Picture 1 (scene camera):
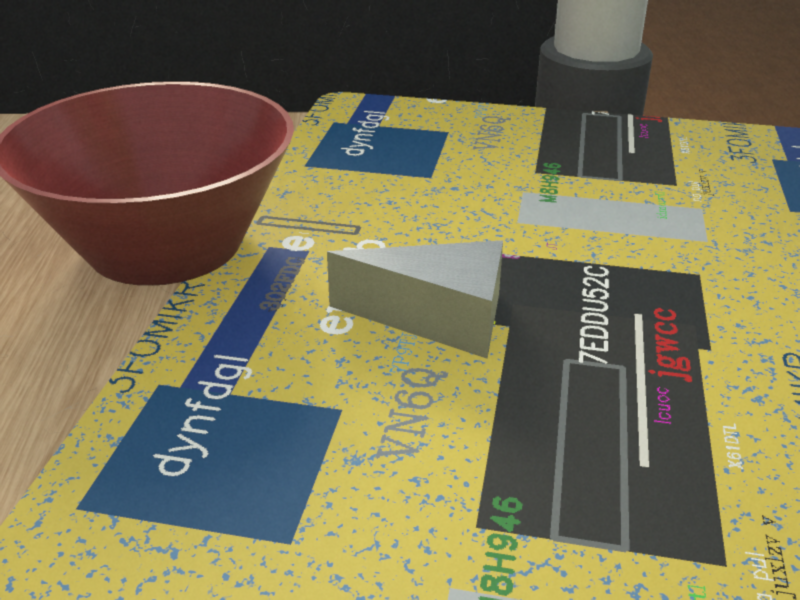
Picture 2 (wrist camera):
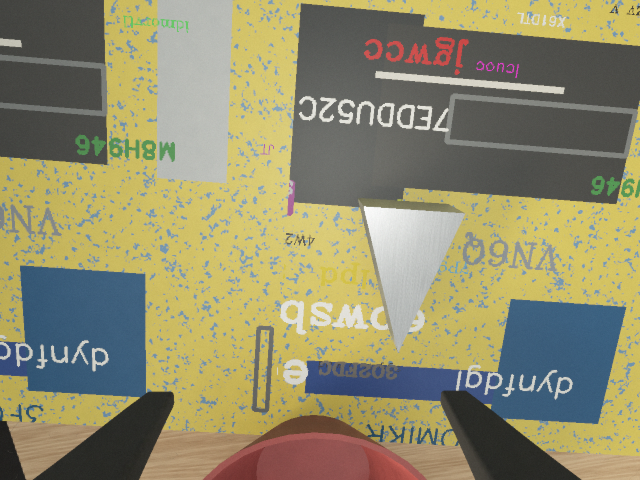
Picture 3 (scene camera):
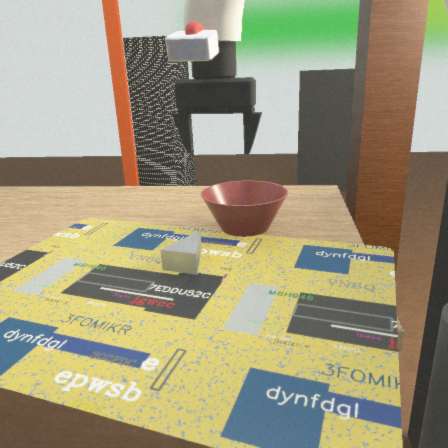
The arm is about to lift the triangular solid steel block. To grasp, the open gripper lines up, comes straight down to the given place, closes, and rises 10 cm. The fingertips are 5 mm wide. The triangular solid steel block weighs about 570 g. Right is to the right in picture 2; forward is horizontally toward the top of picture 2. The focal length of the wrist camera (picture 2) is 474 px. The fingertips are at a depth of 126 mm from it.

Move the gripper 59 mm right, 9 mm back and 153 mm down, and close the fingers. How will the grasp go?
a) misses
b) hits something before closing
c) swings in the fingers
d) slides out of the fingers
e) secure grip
e

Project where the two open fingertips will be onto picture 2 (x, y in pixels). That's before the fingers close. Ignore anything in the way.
[348, 266] and [468, 266]
